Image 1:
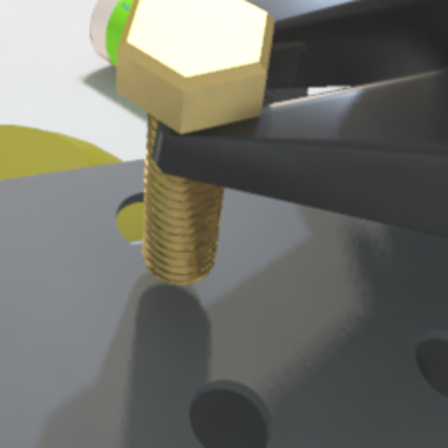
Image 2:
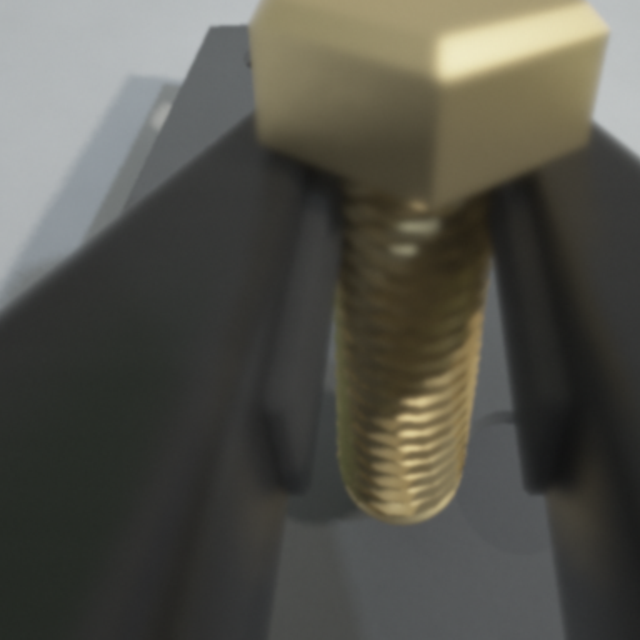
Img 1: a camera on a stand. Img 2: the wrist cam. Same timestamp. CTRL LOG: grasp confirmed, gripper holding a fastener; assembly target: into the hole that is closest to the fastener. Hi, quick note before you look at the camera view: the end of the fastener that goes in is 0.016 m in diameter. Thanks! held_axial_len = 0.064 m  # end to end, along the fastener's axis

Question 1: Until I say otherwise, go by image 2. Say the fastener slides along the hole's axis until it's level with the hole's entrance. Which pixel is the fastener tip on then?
(403, 481)
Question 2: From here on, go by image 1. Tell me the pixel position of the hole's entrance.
(151, 221)
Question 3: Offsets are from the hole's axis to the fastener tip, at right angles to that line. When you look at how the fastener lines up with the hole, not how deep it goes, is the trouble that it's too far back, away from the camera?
No
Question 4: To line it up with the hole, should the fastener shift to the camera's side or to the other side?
the other side
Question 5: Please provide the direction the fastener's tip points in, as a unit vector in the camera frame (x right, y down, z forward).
[0.00, 0.76, 0.65]
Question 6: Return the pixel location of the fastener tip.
(178, 256)
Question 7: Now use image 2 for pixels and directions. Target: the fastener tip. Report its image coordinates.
(401, 455)
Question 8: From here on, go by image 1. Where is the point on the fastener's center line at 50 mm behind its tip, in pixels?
(193, 85)
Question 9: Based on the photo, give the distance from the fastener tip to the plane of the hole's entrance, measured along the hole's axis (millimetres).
7.4 mm
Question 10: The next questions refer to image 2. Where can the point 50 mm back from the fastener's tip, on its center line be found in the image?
(419, 118)
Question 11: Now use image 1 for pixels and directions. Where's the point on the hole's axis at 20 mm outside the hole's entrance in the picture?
(166, 164)
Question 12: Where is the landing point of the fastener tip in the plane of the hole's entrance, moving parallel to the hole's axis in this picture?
(172, 275)
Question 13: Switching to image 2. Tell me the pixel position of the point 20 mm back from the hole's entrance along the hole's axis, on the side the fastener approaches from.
(526, 398)
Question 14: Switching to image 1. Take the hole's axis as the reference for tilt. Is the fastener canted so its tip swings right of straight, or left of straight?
Right
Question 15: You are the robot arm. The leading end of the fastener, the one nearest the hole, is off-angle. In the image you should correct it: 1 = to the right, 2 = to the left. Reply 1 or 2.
2
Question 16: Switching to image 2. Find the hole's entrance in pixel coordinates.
(514, 476)
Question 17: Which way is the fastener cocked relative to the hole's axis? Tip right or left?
Left
